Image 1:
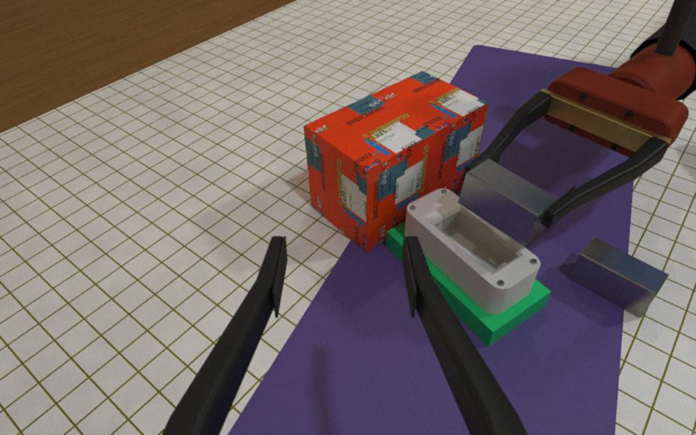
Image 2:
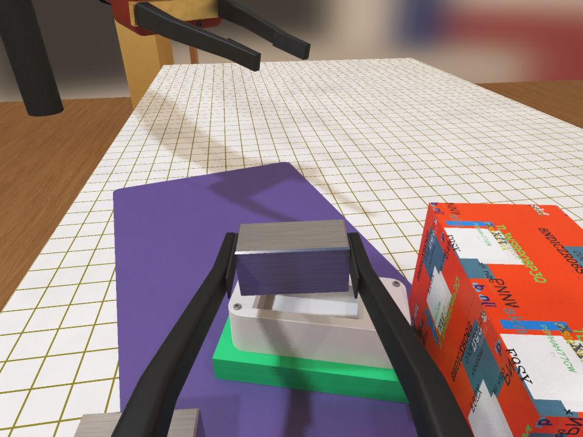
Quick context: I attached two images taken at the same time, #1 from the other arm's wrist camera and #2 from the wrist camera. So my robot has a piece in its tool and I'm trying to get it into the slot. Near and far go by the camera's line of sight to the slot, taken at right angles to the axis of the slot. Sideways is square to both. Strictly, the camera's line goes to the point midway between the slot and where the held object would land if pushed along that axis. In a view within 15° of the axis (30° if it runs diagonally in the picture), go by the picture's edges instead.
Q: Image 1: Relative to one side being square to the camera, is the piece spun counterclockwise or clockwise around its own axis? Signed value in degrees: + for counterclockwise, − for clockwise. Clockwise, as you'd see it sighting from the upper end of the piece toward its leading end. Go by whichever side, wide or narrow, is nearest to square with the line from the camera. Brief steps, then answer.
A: Across its leading end, its midline runs from (469, 196) to (532, 238)
Square to the camera, that would run from (462, 203) to (538, 230)
So it's rolled about 21° clockwise
Final answer: -21

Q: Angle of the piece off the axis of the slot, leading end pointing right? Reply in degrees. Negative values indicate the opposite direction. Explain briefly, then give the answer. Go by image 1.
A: Leading end at (499, 216)
20 mm back along its center line: (508, 193)
If it were straight, that would be at (506, 193)
The difference has a component of 2.3 px right
At about 1.68 px/mm, that's 2.3 / 1.68 = 1.4 mm
Its upper end leans asin(1.4 / 20) = 4° that way, so its leading end points left
Final answer: -4

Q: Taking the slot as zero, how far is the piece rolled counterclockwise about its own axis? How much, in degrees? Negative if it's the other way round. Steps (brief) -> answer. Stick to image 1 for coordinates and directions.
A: Across its leading end, its midline runs from (469, 196) to (532, 238)
Matched to the slot, that would run from (472, 194) to (529, 240)
So it's rolled about 8° counterclockwise
Final answer: 8

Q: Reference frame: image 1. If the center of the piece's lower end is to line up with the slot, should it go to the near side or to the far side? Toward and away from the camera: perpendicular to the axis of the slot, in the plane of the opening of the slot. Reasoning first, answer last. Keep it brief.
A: Image 1: leading end at (499, 216), slot at (475, 238)
Image 2: leading end at (294, 278), slot at (309, 294)
Let g be the gap along the axis, d the offset away from image 1's camera, and s the offset to the right in image 1
s ≈ 12.0 mm
In image 1 it looks 17.3 mm out along the axis: 0.71 g + 0.71 d - 0.02 s = 17.3
In image 2 it looks 7.6 mm out along the axis: 0.74 g - 0.59 d - 0.33 s = 7.6
Solving: g = 19.7 mm, d = 5.1 mm
Final answer: Near side
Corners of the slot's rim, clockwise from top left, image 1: (433, 222), (460, 208), (519, 254), (491, 271)
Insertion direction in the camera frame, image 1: [0.02, 0.72, 0.69]
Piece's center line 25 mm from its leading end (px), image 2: (291, 239)
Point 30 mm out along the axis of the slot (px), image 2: (311, 250)
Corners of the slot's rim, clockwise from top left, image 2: (266, 274), (359, 283), (359, 316), (256, 305)
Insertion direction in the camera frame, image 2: [0.00, 0.86, 0.52]
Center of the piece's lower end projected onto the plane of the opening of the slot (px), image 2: (294, 307)
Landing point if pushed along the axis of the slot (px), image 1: (494, 237)
